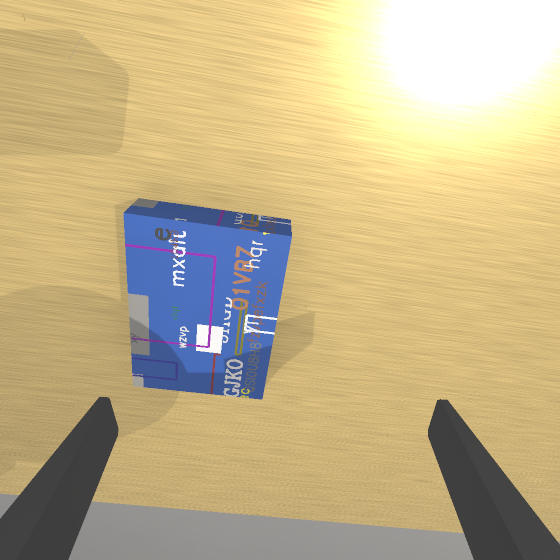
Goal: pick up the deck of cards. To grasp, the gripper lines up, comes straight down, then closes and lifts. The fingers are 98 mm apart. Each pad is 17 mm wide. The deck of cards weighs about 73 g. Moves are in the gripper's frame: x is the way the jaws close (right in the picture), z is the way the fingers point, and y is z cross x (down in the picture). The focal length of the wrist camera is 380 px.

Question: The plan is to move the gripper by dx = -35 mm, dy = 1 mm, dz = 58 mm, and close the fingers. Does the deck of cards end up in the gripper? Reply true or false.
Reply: true

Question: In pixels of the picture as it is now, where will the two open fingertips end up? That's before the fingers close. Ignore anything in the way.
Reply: (82, 308) and (305, 310)

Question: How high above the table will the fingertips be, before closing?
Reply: 9 mm

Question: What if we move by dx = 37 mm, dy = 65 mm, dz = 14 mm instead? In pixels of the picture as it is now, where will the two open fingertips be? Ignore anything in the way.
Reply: (245, 493) and (474, 494)
